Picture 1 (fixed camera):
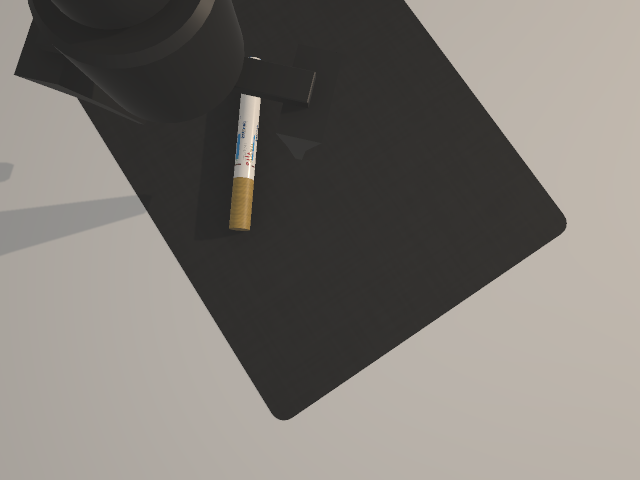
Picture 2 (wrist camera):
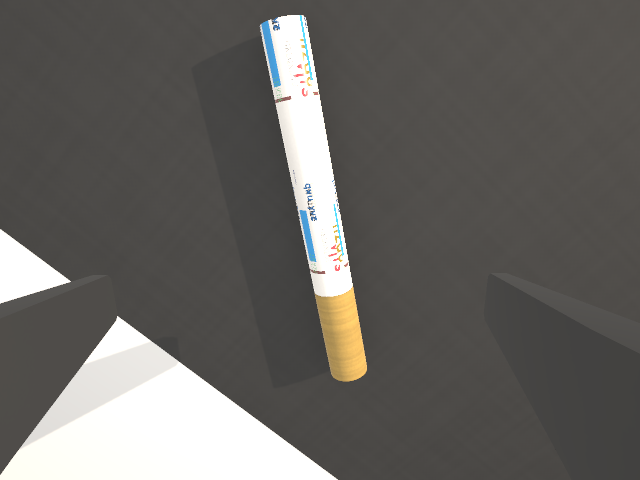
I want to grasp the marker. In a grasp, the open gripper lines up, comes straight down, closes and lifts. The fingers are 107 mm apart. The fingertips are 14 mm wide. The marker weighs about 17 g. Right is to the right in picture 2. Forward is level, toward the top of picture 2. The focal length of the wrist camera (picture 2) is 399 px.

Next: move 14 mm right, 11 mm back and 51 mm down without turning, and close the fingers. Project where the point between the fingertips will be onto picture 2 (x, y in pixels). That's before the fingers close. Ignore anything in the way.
[340, 266]

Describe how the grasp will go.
It's held firmly, and lifts cleanly.

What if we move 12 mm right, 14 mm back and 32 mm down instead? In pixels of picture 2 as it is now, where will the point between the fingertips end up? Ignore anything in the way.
[336, 292]

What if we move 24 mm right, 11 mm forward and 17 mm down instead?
[376, 241]
